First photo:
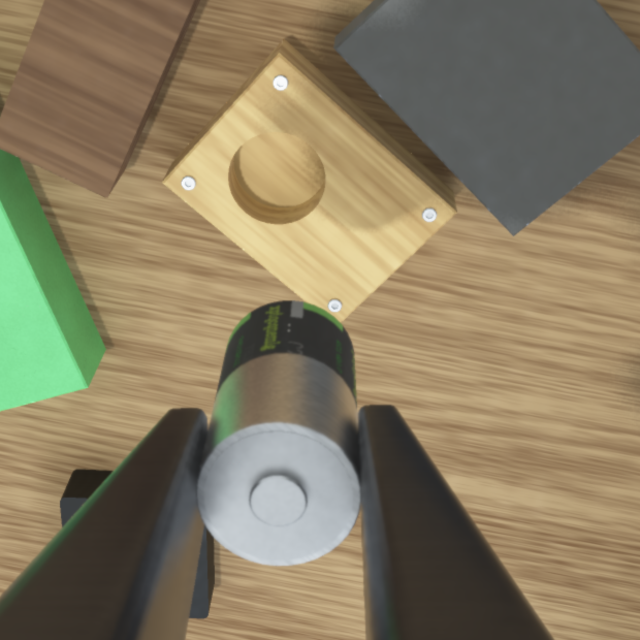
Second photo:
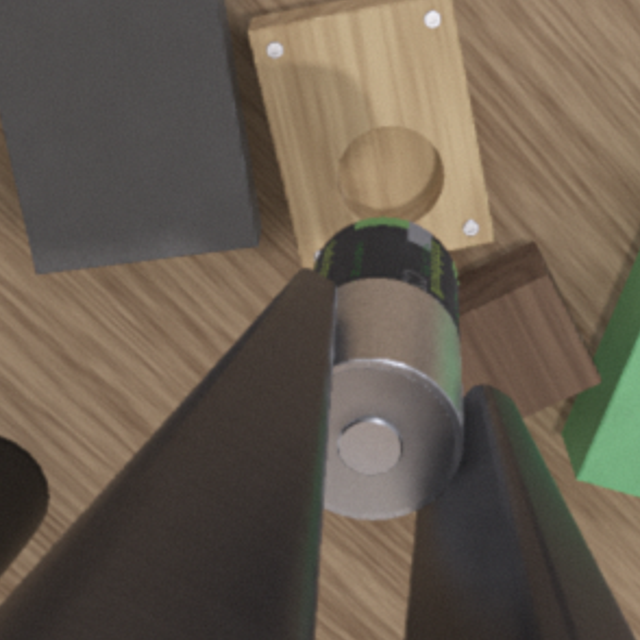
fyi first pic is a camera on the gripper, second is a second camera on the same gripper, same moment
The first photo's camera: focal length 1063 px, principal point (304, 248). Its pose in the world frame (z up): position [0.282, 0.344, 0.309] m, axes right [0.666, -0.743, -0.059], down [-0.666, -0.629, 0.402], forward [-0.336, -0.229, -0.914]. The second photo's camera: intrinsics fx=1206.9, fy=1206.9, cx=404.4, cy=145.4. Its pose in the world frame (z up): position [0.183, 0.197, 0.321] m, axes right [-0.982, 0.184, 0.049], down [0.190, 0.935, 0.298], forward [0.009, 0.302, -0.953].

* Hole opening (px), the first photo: (276, 179)
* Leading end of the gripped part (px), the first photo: (290, 359)
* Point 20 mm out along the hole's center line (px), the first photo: (270, 205)
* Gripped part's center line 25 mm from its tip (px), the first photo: (285, 419)
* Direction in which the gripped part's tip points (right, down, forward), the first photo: [0.02, -0.33, 0.94]
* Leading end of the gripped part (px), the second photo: (384, 283)
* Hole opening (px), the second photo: (390, 177)
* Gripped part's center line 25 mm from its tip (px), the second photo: (378, 353)
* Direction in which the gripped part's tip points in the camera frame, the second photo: [0.02, -0.33, 0.94]
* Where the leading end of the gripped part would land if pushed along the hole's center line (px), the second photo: (372, 137)
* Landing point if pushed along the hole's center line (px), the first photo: (312, 199)
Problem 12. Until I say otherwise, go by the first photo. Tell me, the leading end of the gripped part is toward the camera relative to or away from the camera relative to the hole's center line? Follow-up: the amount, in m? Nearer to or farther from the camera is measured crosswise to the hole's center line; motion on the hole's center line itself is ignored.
0.0039 m away
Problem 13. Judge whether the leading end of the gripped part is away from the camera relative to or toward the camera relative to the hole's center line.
Away
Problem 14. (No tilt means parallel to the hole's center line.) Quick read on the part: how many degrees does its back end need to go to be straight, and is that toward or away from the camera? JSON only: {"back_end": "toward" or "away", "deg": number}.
{"back_end": "away", "deg": 5}
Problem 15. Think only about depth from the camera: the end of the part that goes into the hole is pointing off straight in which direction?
Away from the camera
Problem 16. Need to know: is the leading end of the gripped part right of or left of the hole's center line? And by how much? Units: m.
0.0109 m right
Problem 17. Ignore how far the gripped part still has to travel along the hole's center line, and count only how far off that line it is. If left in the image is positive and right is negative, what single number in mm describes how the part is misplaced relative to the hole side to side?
-10.9 mm
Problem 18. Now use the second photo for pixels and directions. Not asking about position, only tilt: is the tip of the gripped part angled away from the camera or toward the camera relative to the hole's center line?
Toward
